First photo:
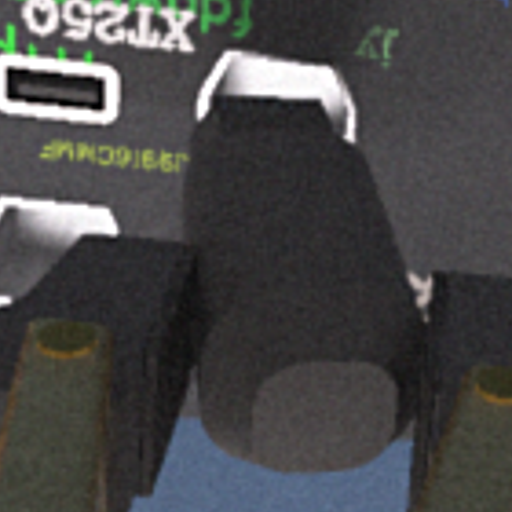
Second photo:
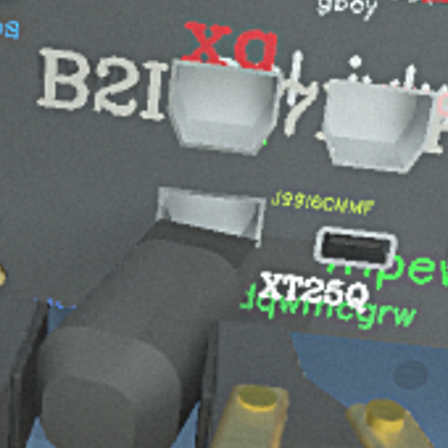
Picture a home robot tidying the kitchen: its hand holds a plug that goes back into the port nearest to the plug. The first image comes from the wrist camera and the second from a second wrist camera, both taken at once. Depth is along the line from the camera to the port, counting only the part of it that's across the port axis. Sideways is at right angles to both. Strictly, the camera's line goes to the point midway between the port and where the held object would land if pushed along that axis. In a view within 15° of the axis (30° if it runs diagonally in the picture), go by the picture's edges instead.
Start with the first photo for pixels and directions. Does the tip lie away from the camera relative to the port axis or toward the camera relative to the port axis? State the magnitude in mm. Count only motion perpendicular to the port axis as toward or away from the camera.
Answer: Toward, 0.9 mm

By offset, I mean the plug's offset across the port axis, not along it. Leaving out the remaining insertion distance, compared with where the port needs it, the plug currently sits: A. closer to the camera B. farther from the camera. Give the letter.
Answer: A
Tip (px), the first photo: x=263, y=148
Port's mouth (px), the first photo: x=277, y=114
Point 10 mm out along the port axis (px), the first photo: x=265, y=148
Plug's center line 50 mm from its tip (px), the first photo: x=323, y=411
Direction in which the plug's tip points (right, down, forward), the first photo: [-0.25, -0.41, 0.88]
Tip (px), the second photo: x=204, y=264
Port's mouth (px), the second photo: x=208, y=231
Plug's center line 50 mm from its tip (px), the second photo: x=90, y=416
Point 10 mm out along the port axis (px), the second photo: x=205, y=255
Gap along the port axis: 11.9 mm
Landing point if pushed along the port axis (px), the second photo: x=207, y=235
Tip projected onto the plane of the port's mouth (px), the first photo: x=278, y=108
